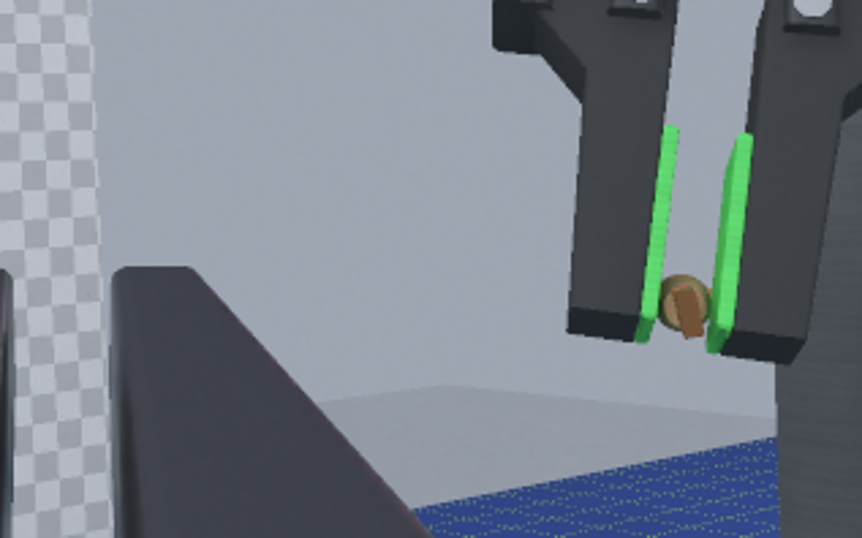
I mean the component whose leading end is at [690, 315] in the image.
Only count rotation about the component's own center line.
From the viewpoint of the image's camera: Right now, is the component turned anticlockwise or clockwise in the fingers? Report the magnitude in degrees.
Anticlockwise, 19°
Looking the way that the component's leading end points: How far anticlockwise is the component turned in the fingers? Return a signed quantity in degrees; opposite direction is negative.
-19
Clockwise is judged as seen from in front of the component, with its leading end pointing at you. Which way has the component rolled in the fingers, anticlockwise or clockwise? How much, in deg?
Anticlockwise, 19°
